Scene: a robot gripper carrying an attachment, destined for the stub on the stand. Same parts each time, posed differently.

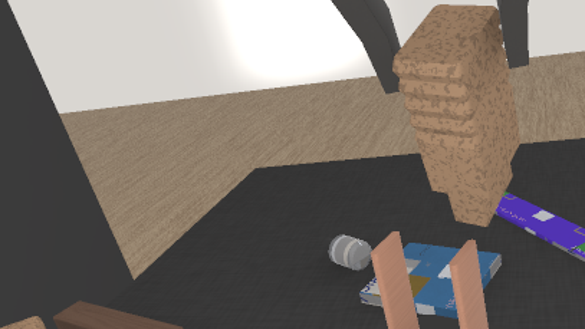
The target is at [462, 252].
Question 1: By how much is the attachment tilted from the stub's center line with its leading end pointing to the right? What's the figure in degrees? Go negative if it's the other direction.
4
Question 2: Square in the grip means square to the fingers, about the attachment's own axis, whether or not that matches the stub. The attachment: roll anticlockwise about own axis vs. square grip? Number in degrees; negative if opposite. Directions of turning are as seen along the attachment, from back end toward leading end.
-27
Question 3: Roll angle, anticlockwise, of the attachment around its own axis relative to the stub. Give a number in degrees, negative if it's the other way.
-2
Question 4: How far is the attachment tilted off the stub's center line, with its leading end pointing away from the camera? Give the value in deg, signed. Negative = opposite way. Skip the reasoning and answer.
20
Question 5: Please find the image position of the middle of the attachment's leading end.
[484, 197]
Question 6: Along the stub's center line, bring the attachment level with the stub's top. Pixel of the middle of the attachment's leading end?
[486, 213]

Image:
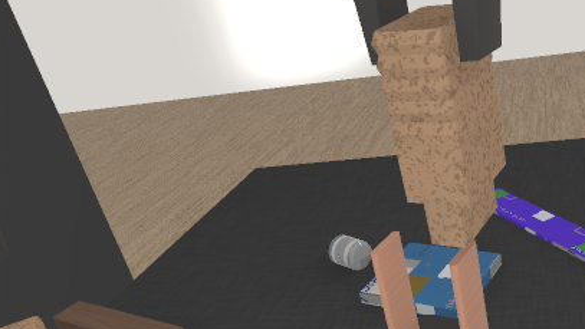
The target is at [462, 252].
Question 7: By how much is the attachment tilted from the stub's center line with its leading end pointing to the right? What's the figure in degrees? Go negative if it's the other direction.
1
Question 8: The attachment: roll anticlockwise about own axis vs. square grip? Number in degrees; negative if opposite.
0
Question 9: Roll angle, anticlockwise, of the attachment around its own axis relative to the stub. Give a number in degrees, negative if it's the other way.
0
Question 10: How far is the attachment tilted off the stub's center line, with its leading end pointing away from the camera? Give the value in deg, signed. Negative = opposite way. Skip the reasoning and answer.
3
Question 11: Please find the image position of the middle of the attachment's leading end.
[465, 225]
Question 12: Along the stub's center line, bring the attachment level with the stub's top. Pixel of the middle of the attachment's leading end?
[468, 245]

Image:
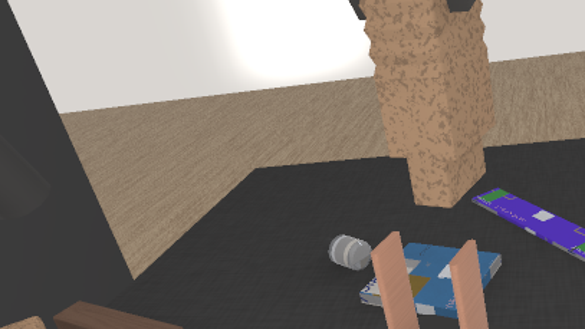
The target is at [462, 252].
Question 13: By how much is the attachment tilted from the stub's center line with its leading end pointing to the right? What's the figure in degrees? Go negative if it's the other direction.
0
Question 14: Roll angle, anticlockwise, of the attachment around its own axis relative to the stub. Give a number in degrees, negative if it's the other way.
0
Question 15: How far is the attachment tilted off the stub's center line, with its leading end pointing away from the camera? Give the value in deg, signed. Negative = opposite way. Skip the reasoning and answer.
0
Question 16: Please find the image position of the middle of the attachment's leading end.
[452, 187]
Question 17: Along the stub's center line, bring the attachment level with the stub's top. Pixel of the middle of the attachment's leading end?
[462, 252]

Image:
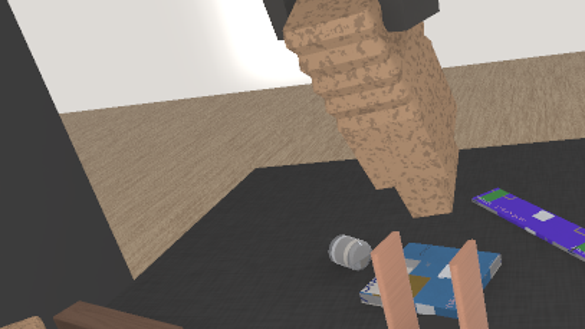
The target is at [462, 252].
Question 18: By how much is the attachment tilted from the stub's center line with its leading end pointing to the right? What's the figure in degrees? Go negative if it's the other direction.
12
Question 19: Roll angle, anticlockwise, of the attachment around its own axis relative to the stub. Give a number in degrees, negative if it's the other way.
16
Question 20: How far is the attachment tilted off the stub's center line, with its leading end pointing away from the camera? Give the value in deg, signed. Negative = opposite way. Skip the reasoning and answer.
21
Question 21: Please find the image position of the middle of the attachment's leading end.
[436, 182]
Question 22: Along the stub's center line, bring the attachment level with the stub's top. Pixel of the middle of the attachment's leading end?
[449, 257]

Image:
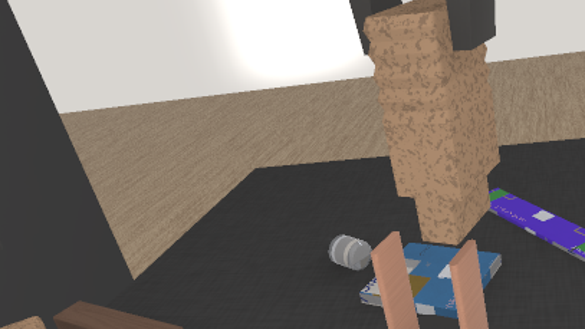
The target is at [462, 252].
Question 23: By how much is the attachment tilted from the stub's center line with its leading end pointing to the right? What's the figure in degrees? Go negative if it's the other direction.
0
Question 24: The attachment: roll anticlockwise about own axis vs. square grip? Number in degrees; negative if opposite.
0
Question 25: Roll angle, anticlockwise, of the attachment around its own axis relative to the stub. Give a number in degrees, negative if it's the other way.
0
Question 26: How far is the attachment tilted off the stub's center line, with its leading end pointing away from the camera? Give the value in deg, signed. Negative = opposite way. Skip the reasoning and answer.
0
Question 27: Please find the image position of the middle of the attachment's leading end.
[458, 223]
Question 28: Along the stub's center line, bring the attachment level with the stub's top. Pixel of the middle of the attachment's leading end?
[462, 252]

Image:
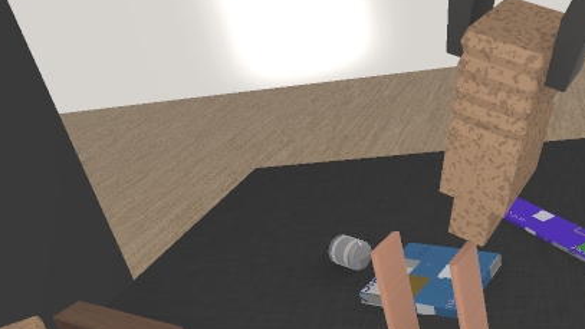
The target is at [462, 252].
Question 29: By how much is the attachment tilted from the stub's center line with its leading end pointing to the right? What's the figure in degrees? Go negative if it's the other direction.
-15
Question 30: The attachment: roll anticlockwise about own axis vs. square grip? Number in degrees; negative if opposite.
0
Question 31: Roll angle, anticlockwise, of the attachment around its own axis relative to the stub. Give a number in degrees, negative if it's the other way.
0
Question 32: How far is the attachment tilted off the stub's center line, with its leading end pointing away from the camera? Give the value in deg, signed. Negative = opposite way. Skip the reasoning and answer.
16
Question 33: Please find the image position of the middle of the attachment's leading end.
[481, 216]
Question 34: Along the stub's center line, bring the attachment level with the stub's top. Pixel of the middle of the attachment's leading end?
[484, 238]
